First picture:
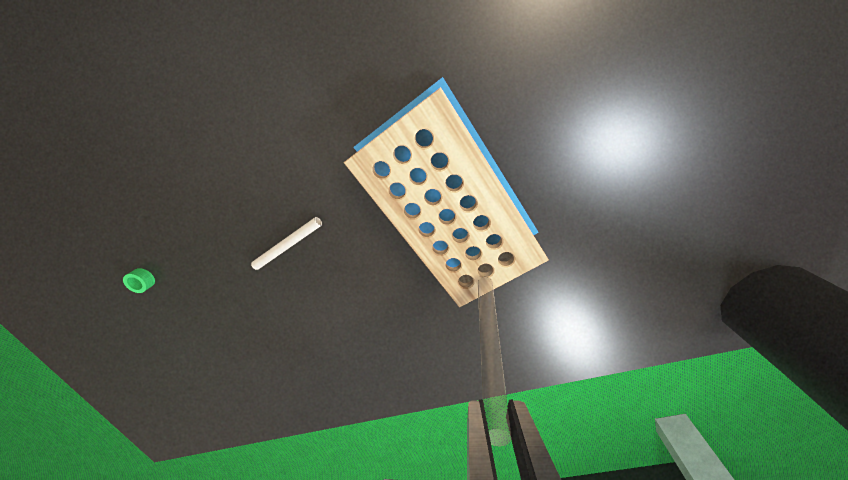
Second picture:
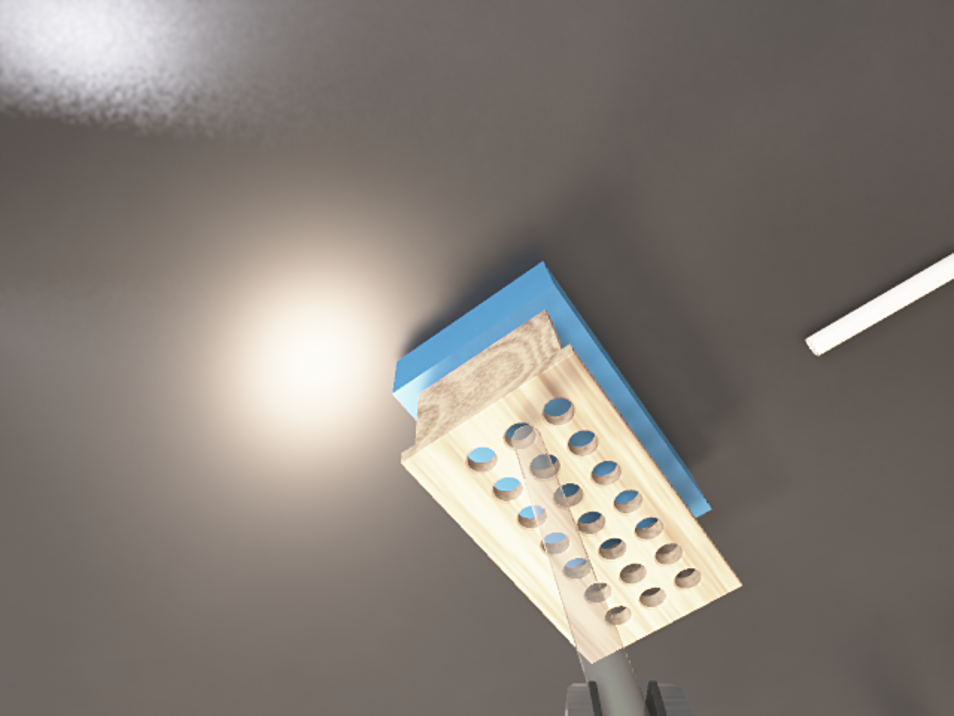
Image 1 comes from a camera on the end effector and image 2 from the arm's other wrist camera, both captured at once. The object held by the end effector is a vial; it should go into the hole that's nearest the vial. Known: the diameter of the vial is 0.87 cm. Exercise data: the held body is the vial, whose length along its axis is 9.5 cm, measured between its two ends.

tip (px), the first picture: [484, 282]
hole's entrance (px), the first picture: [485, 270]
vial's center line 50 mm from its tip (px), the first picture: [489, 342]
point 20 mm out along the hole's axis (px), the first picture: [489, 289]
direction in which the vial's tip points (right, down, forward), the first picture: [0.12, -0.42, 0.90]
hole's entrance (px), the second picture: [520, 437]
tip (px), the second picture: [526, 437]
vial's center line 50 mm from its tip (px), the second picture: [569, 559]
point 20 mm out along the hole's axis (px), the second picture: [528, 477]
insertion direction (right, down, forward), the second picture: [-0.05, -0.43, 0.90]
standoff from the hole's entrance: 6 mm
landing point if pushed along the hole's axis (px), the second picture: [523, 425]
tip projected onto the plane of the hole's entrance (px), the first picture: [483, 276]
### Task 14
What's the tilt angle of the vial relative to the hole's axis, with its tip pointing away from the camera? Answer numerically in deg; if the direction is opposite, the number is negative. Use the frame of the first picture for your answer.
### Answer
1.3
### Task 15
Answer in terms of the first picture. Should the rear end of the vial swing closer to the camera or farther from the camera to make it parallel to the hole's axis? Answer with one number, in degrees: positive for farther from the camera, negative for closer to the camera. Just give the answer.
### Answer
1.3
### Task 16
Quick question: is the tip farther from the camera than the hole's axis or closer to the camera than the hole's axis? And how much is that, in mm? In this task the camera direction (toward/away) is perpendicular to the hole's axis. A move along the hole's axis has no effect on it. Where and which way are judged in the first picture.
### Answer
farther, 4 mm
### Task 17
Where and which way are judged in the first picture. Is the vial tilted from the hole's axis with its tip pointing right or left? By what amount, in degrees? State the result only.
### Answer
right, 3.9°
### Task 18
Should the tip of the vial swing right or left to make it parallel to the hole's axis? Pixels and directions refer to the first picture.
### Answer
left
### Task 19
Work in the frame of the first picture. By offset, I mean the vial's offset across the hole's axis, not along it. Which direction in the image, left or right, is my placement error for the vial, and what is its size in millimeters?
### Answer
Left, 2 mm
